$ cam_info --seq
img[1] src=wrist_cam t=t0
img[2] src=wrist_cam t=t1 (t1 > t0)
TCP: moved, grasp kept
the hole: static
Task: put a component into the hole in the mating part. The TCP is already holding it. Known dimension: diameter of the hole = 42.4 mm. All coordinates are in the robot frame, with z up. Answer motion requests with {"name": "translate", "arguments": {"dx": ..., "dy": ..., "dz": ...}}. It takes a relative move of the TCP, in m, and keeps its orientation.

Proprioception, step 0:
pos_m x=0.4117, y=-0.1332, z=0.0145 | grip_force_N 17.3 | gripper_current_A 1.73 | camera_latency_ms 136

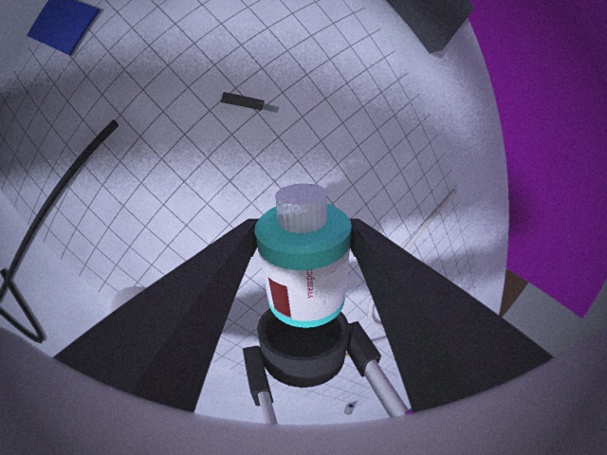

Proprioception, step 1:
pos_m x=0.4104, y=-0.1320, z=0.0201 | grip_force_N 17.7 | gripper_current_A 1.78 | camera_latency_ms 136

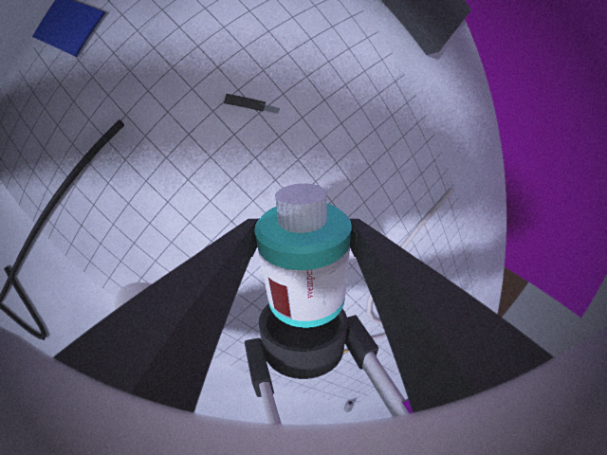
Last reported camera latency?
136 ms
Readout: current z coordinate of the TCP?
0.0201
